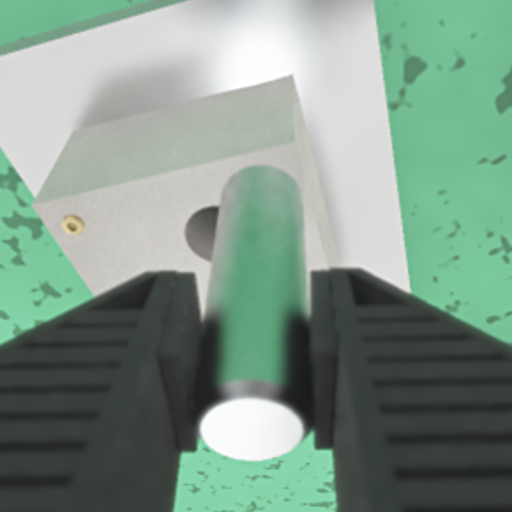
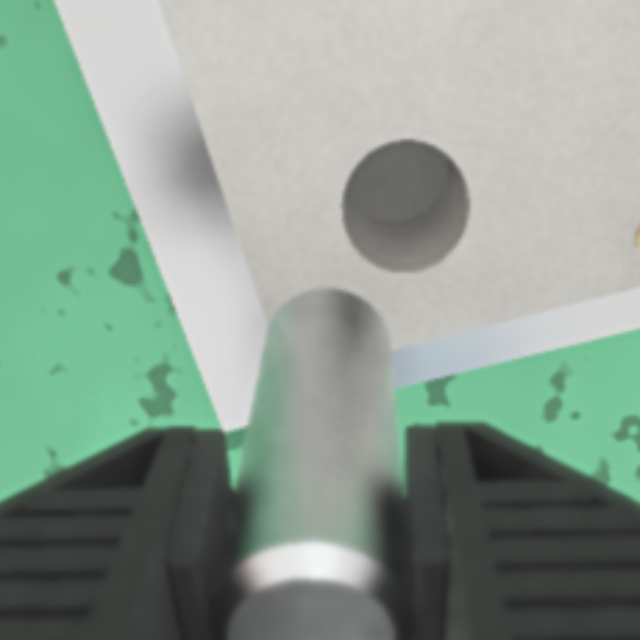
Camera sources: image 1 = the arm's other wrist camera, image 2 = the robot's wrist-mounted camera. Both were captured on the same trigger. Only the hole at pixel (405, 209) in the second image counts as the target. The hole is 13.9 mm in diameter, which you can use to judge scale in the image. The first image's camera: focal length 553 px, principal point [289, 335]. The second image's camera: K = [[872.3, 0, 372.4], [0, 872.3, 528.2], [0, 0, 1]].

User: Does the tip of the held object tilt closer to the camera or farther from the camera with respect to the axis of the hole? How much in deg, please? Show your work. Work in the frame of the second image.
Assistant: Tip at [328, 344]
30 mm back along its center line: [319, 493]
If it were straight, that would be at [322, 480]
The difference has a component of 12.6 px farther from the camera
At about 10.7 px/mm, that's 12.6 / 10.7 = 1.2 mm
Its rear end leans asin(1.2 / 30) = 2° that way, so its tip points closer to the camera
Final answer: 2 degrees closer

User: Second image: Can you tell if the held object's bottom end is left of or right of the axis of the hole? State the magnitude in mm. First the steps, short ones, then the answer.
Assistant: Tip at [328, 344], hole at [405, 209]
Gap along the axis ≈ 6.5 mm
Pushed straight in, it lands at [329, 323]
Its miss has a component of 84.2 px left
Scale that way ≈ 8.94 px/mm
Offset = 84.2 / 8.94 = 9.4 mm
Final answer: 9.4 mm left

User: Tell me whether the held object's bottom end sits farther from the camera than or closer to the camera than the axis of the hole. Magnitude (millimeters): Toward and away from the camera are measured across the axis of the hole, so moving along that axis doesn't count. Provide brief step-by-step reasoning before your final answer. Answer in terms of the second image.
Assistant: The second image: tip at [328, 344], hole at [405, 209]
The first image: tip at [262, 198], hole at [220, 236]
Let g be the gap along the axis, d the offset away from the second image's camera, and s the offset to the right in the second image
s ≈ -9.4 mm
In the second image it looks 11.2 mm out along the axis: 0.23 g + 0.95 d + 0.2 s = 11.2
In the first image it looks -7.3 mm out along the axis: 0.6 g - 0.77 d + 0.21 s = -7.3
Solving: g = 6.7 mm, d = 12.1 mm
Final answer: 12.1 mm farther

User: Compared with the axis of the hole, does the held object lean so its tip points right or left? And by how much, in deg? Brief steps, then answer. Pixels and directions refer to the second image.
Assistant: Tip at [328, 344]
30 mm back along its center line: [319, 493]
If it were straight, that would be at [322, 480]
The difference has a component of 4.2 px left
At about 12.33 px/mm, that's 4.2 / 12.33 = 0.3 mm
Its rear end leans asin(0.3 / 30) = 1° that way, so its tip points right
Final answer: 1 degree right
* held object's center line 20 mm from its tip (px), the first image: [259, 271]
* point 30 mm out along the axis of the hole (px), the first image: [205, 352]
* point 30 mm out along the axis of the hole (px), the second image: [428, 299]
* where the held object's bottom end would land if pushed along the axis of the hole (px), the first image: [263, 177]

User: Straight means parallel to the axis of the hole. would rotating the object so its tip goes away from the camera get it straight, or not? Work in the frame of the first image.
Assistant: no

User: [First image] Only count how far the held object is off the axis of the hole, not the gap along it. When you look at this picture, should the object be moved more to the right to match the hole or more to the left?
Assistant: left

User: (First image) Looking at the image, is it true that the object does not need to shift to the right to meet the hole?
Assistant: Yes
